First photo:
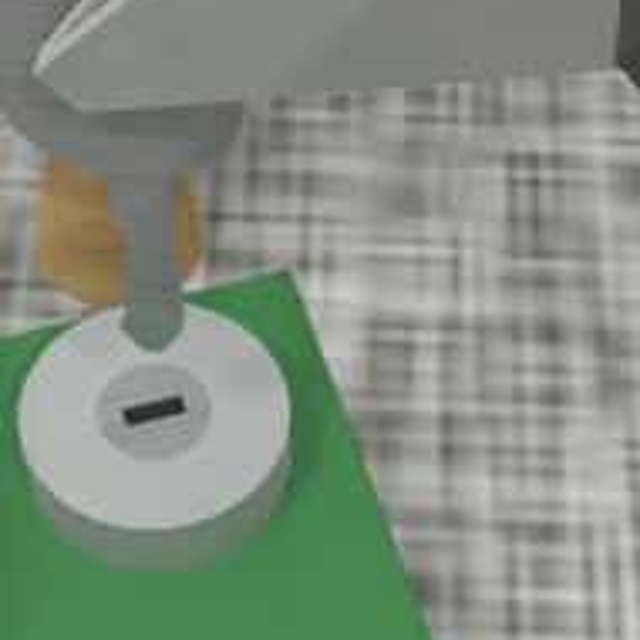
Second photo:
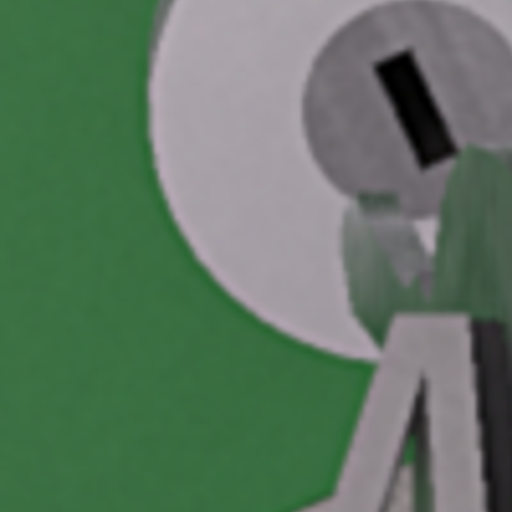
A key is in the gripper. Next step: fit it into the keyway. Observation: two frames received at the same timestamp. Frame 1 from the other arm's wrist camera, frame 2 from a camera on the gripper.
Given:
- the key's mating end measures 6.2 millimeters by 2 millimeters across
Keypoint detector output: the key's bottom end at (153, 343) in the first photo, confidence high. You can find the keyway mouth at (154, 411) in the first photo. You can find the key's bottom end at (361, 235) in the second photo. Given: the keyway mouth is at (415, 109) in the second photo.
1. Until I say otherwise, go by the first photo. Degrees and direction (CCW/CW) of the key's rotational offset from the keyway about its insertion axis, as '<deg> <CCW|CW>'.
26 CW
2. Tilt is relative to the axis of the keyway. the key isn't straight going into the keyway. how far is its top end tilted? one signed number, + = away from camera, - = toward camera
+7°
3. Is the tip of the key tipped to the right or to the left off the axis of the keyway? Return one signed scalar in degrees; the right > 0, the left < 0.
1
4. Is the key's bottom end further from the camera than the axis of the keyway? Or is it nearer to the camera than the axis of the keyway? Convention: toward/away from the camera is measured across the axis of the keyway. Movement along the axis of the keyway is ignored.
nearer
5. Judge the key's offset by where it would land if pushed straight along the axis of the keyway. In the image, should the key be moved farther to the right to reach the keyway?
No
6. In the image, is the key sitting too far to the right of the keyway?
Yes
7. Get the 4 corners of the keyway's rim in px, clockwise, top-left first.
(121, 409), (181, 394), (187, 412), (126, 427)
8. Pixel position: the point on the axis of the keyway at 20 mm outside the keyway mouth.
(141, 294)
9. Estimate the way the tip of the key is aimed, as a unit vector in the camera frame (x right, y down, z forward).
[0.03, 0.57, 0.82]
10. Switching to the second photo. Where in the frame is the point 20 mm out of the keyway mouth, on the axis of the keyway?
(454, 206)
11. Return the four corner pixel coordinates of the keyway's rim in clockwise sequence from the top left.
(370, 64), (410, 46), (460, 153), (421, 171)
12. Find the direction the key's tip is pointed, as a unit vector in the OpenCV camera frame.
[-0.10, -0.14, 0.99]
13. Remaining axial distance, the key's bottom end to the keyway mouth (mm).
18.3 mm
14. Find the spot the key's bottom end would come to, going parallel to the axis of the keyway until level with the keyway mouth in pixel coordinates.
(336, 143)
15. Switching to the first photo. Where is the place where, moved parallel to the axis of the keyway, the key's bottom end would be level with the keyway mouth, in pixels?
(164, 447)
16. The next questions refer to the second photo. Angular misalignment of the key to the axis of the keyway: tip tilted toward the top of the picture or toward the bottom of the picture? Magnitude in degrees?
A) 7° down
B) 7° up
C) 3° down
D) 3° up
C
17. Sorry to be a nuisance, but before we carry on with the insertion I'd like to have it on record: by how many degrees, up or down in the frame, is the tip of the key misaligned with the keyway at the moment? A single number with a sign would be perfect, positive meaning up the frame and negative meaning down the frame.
-3°
